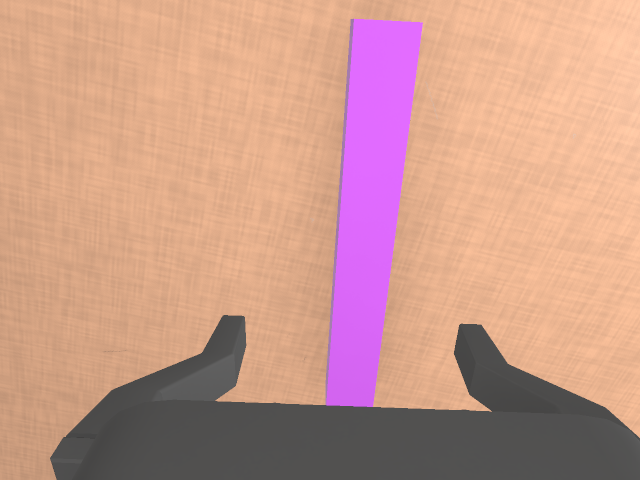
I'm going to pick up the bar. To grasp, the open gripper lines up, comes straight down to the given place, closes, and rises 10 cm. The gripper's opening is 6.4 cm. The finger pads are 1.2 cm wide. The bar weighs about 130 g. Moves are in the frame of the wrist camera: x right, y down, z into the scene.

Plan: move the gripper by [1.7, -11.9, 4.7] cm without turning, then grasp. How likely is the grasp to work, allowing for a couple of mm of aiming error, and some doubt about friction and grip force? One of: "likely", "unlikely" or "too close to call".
likely

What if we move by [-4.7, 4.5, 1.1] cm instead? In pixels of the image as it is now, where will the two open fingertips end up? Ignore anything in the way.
[108, 461] and [303, 469]

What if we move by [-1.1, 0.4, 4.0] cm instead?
[235, 320] and [399, 326]

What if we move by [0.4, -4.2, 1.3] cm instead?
[263, 196] and [456, 203]

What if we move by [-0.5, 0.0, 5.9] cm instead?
[256, 304] and [405, 310]
